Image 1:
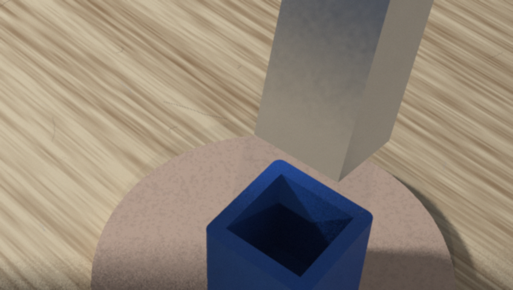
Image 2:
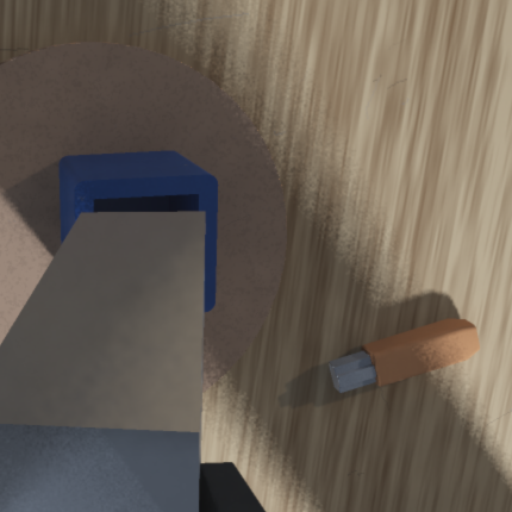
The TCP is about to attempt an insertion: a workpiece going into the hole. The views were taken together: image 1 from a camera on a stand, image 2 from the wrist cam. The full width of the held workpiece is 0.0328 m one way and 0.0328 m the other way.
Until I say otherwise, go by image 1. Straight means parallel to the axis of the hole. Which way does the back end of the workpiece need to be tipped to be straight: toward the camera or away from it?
The back end needs to be tipped toward the camera.

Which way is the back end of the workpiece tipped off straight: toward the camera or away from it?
The back end is tipped away from the camera.

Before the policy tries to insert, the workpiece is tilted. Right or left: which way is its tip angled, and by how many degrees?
Left, 6.5 degrees

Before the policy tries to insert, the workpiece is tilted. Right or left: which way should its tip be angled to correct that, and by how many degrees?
Right, 6.5 degrees

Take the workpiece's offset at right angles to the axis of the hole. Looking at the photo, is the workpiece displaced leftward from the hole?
No

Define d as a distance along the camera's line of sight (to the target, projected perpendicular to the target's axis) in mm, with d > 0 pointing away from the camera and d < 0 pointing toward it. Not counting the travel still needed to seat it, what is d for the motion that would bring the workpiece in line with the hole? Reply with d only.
-5.0

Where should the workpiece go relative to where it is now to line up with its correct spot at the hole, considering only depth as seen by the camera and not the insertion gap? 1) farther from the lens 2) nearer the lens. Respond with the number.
2

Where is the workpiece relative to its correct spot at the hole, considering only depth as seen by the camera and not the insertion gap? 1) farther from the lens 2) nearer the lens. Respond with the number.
1
